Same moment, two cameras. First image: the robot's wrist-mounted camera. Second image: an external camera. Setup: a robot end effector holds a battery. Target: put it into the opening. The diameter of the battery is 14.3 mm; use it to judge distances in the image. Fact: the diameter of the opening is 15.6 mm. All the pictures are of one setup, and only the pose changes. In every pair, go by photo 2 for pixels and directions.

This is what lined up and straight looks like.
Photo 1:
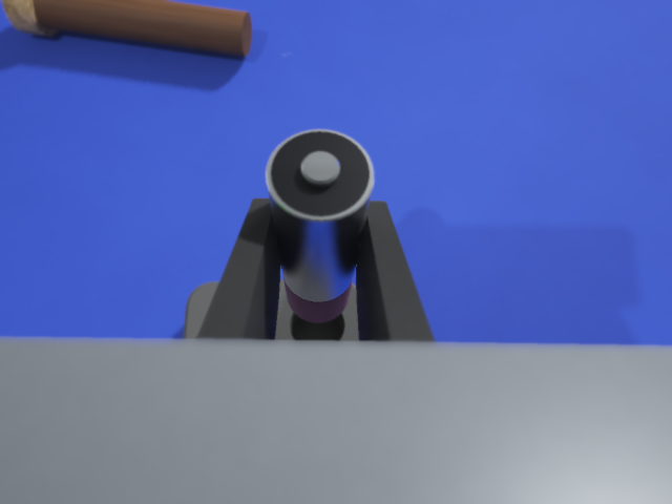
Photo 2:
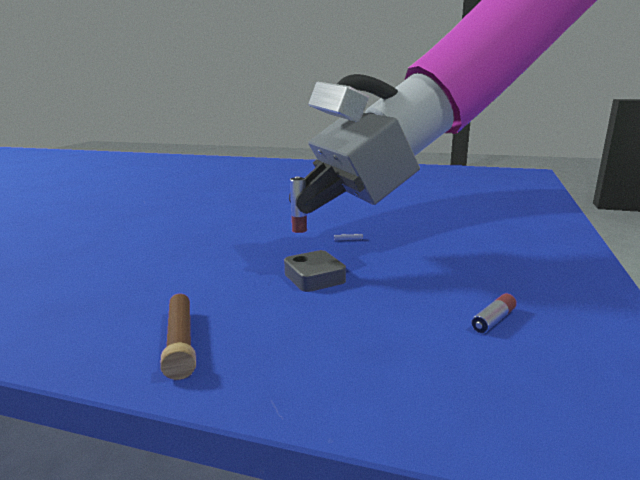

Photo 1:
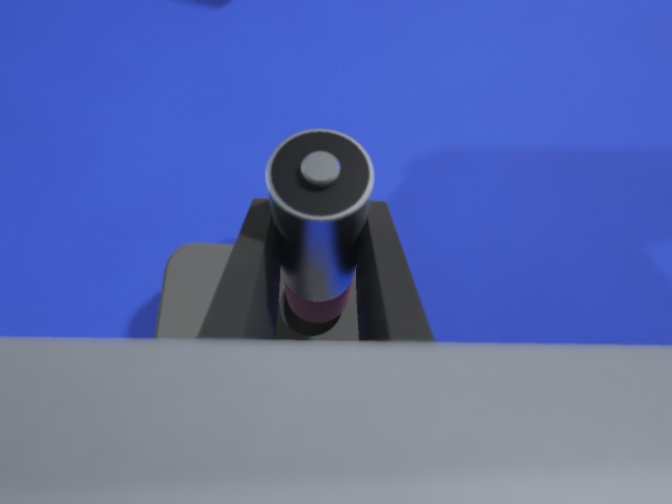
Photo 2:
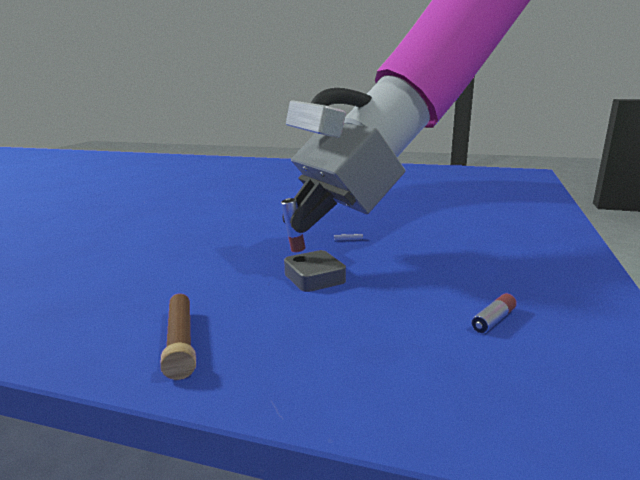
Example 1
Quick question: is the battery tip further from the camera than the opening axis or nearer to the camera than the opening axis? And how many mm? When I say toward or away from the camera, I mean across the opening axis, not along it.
1.1 mm further
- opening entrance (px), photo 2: [300, 259]
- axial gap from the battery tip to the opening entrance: 9.6 mm

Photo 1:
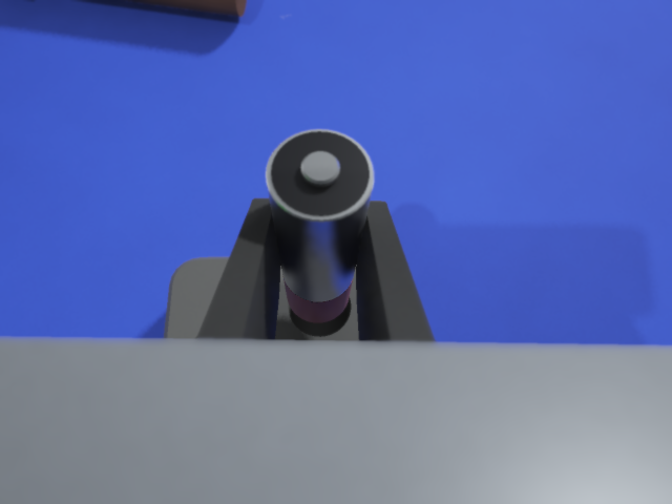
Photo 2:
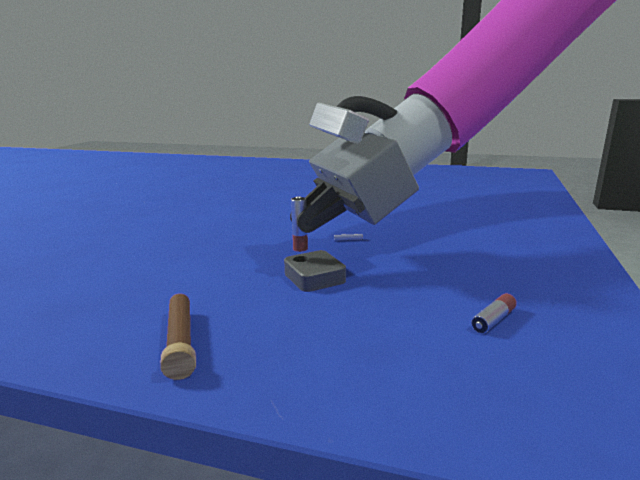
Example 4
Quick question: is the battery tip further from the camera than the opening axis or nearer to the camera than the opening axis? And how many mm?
0.4 mm nearer
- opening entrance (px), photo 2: [300, 259]
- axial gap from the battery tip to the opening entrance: 10.2 mm

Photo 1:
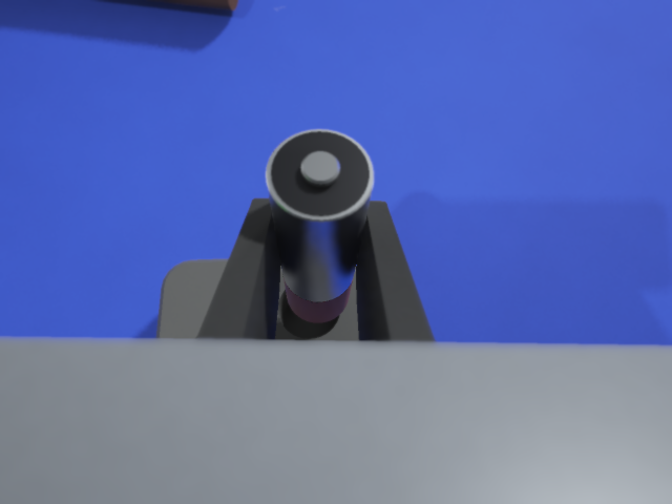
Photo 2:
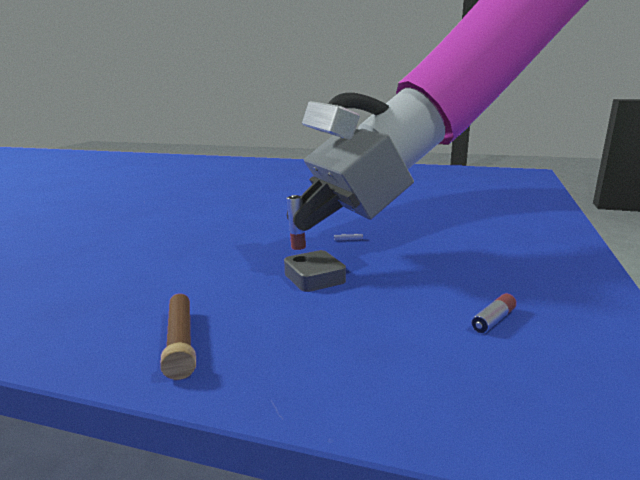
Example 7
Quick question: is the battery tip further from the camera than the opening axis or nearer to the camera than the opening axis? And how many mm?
2.0 mm further
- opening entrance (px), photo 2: [300, 259]
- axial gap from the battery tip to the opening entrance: 11.0 mm
